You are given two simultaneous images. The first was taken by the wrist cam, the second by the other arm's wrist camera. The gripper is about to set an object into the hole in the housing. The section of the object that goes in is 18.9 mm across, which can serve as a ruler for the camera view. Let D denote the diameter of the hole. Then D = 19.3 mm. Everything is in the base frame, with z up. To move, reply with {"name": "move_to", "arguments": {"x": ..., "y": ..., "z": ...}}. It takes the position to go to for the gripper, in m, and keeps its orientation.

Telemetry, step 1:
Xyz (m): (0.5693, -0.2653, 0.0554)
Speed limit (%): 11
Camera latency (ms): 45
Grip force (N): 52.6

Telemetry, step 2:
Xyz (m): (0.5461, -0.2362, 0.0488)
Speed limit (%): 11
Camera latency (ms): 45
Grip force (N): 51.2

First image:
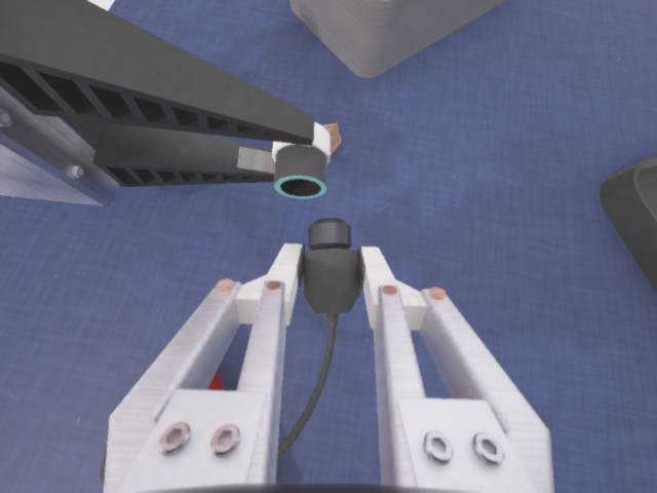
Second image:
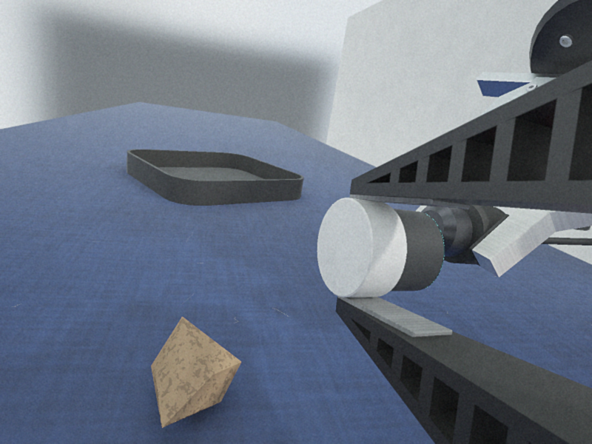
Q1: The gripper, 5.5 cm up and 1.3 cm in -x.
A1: {"name": "move_to", "arguments": {"x": 0.5331, "y": -0.2362, "z": 0.1038}}
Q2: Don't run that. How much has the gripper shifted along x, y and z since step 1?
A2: (-0.0232, 0.0291, -0.0066)
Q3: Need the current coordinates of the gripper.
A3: (0.5461, -0.2362, 0.0488)
